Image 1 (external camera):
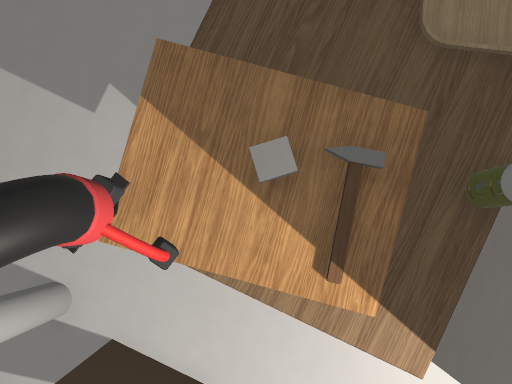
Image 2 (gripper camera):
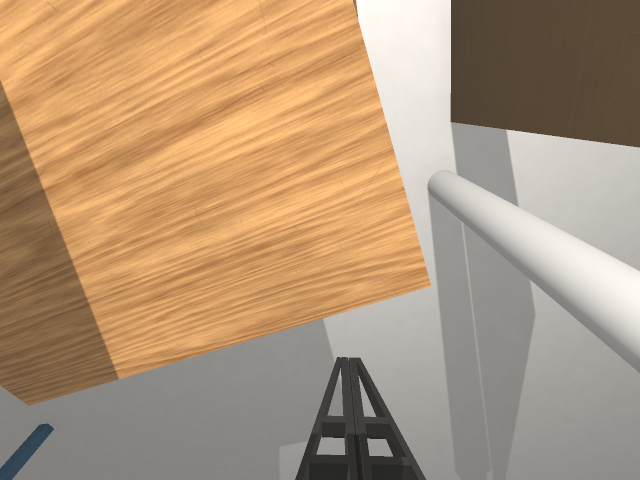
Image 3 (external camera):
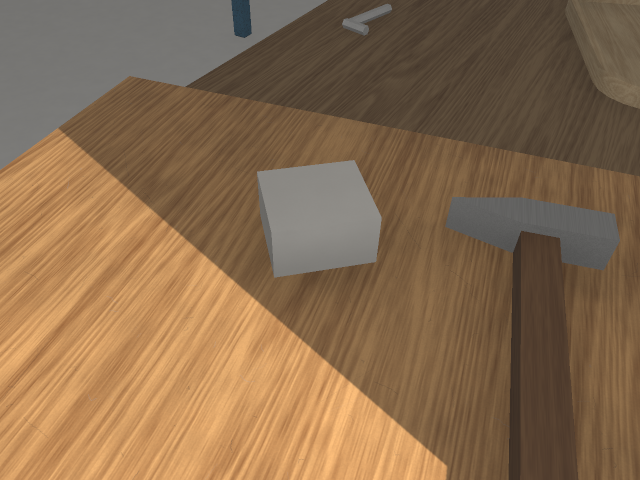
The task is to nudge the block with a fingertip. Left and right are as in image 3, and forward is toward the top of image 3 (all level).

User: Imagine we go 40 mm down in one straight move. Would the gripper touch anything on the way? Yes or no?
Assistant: No
